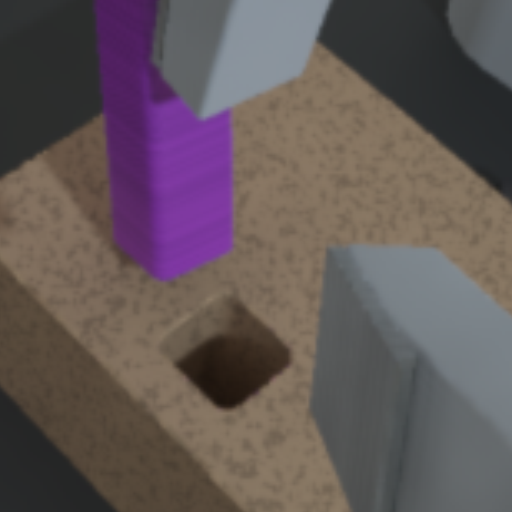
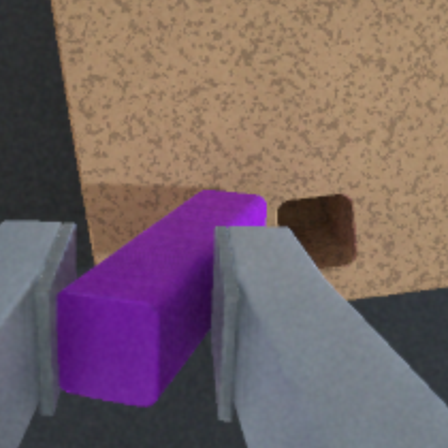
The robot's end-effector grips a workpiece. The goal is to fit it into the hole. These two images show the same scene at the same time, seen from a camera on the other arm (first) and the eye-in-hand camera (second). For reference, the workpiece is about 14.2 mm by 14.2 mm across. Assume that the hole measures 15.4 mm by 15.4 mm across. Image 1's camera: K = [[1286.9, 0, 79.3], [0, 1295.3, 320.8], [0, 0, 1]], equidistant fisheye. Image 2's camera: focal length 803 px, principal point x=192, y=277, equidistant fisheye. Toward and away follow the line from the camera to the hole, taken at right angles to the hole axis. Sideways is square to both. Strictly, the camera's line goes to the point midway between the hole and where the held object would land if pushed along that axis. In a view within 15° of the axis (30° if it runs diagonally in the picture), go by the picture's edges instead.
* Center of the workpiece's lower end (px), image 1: x=172, y=243
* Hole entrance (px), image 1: x=226, y=349
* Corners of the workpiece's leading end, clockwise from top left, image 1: x=108, y=237, x=184, y=203, x=238, y=249, x=160, y=286
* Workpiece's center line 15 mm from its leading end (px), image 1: x=169, y=161
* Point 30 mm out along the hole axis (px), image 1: x=260, y=229
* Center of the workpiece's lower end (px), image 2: x=230, y=227
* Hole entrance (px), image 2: x=316, y=234
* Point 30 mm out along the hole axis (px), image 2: x=345, y=289
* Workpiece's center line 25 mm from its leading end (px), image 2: x=193, y=262
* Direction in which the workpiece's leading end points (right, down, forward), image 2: [0.29, -0.30, 0.91]
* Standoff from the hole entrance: 3.3 mm
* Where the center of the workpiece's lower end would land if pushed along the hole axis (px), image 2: x=229, y=222
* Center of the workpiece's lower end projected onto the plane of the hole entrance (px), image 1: x=170, y=255

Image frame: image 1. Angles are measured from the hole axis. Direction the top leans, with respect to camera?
Away from the camera.

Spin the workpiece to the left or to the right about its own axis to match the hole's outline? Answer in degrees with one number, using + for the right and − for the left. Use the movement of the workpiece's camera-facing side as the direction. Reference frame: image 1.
9

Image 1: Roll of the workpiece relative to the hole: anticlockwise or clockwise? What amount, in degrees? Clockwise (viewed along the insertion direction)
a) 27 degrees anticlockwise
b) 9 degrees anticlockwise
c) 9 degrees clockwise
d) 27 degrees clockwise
c

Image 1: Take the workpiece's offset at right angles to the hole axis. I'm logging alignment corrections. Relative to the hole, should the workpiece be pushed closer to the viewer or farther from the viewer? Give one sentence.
It should be pushed closer to the viewer.

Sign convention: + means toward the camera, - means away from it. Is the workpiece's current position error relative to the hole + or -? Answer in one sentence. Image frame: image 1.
The error is -.

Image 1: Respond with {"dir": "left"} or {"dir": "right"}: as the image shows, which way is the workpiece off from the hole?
{"dir": "left"}

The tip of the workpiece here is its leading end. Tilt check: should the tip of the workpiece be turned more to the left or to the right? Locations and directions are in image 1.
left

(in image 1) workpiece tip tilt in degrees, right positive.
11

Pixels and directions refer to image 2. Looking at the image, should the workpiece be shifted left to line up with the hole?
No

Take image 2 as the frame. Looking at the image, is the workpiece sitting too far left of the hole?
Yes
